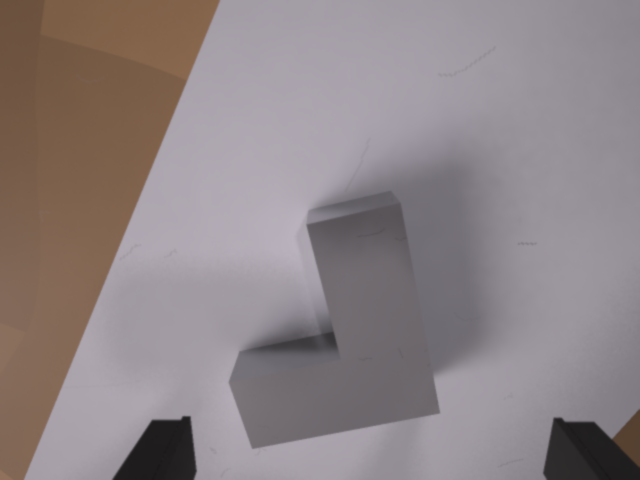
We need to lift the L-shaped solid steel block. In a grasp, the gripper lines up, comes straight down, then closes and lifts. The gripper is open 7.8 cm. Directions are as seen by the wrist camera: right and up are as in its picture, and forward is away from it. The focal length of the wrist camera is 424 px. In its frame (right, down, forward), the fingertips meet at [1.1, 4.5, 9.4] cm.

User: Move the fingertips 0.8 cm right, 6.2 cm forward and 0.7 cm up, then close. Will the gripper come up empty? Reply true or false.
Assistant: true

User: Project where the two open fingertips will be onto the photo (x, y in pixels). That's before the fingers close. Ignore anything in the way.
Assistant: [265, 344] and [477, 345]

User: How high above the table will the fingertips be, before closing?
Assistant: 1.1 cm

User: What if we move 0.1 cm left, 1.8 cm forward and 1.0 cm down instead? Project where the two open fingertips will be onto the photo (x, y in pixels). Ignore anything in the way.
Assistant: [210, 448] and [505, 450]

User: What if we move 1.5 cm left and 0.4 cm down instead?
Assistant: [125, 460] and [477, 462]
